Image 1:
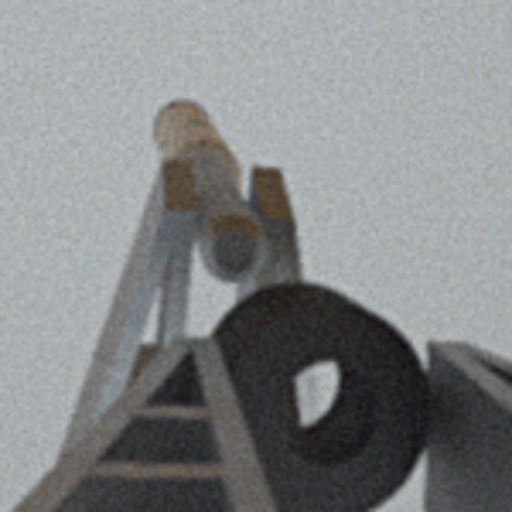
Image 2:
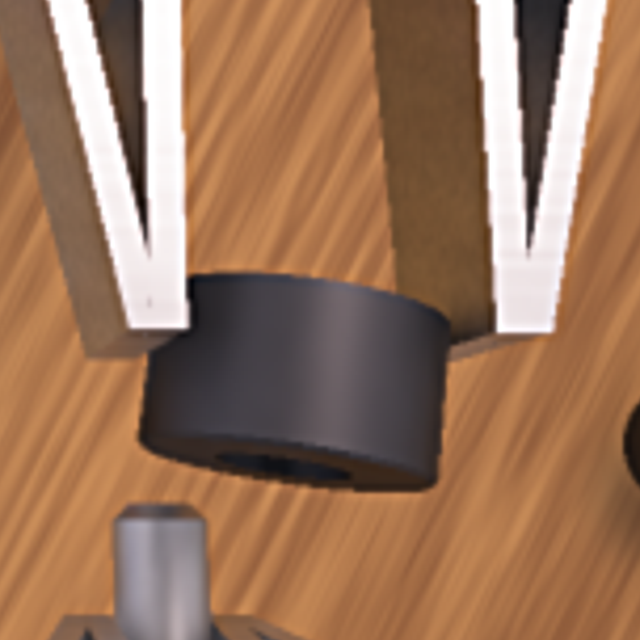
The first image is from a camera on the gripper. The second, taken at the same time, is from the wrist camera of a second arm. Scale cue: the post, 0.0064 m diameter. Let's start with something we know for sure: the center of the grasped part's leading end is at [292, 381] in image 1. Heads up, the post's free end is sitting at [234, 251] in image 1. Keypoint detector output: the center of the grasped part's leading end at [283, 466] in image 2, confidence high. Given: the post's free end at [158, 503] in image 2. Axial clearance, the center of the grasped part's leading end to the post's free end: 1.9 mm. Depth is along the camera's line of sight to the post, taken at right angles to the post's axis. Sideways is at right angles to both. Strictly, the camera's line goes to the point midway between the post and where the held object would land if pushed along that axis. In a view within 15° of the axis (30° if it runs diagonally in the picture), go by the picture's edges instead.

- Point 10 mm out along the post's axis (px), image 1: [245, 276]
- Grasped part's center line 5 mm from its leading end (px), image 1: [310, 397]
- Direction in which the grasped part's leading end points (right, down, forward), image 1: [-0.19, 0.02, 0.98]
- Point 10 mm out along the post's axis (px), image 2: [153, 354]
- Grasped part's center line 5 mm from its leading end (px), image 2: [292, 386]
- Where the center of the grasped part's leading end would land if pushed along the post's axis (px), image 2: [285, 498]
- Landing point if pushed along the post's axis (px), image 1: [290, 374]

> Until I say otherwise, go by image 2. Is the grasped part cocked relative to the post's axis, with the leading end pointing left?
Yes

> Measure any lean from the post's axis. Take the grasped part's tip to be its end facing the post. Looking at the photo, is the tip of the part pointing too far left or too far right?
It's pointing too far left.

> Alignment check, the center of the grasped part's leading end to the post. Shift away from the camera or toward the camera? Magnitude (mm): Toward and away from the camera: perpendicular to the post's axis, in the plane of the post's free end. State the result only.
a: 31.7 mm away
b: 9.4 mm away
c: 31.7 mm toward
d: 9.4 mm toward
b

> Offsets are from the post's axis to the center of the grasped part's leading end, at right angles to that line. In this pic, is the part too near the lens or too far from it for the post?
Too near

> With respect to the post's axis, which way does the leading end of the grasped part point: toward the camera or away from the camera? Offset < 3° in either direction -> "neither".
Toward

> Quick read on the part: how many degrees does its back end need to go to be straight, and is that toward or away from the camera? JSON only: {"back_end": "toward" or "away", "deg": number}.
{"back_end": "toward", "deg": 4}
